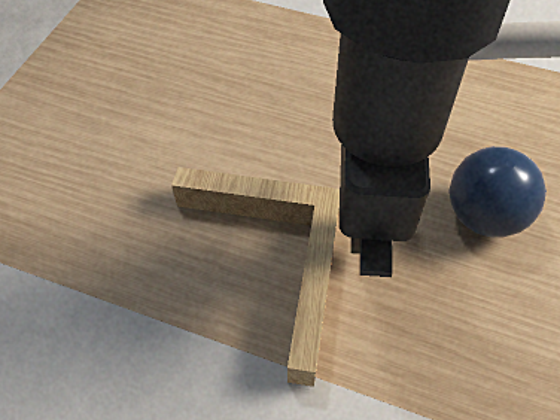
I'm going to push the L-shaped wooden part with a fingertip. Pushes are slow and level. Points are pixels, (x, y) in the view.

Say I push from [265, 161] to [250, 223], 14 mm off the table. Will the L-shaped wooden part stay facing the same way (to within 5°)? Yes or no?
No
